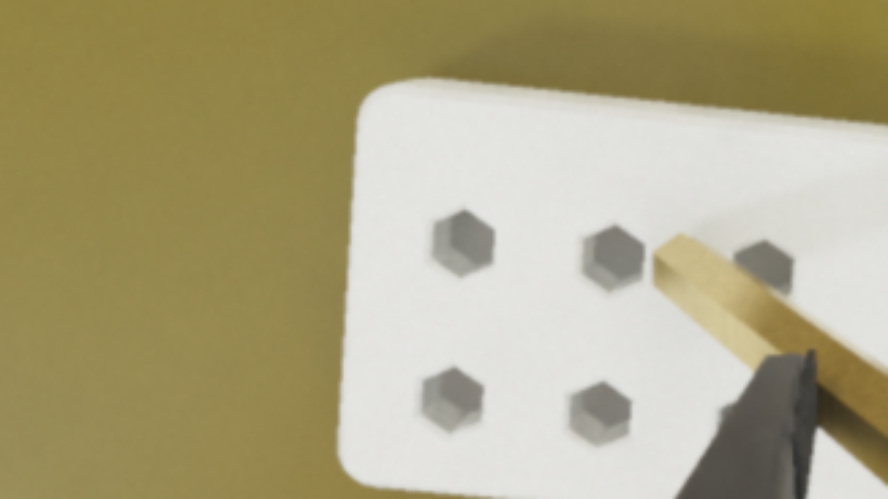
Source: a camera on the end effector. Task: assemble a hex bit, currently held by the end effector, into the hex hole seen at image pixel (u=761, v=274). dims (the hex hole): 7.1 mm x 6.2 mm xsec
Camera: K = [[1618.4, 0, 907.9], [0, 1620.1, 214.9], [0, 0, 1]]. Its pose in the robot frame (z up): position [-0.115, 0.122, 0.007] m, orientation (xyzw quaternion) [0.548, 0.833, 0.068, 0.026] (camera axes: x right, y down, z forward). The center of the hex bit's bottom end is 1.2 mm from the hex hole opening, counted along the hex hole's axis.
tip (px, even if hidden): (681, 265)
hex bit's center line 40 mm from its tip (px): (825, 375)
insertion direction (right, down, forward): [-0.03, -0.14, 0.99]
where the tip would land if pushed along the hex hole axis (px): (682, 263)
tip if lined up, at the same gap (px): (761, 277)
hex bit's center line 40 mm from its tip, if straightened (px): (622, 359)
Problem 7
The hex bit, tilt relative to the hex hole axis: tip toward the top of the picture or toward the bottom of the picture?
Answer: up
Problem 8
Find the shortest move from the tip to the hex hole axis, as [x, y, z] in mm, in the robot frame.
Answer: [-2.0, 7.6, 0.0]
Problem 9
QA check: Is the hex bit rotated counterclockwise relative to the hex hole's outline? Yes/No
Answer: Yes
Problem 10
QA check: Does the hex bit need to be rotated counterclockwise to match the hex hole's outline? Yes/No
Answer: No
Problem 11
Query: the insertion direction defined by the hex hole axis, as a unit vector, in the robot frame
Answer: [0.00, 0.00, -1.00]
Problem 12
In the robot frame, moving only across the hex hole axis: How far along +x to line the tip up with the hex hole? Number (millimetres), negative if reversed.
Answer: -2.0
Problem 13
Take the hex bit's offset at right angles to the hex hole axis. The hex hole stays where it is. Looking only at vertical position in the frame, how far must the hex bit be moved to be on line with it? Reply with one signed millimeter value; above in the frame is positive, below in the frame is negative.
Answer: -1.2 mm
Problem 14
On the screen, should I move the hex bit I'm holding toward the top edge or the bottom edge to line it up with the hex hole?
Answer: bottom
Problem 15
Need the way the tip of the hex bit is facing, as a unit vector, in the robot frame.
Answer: [0.10, -0.36, -0.93]
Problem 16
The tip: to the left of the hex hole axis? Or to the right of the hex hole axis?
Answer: left
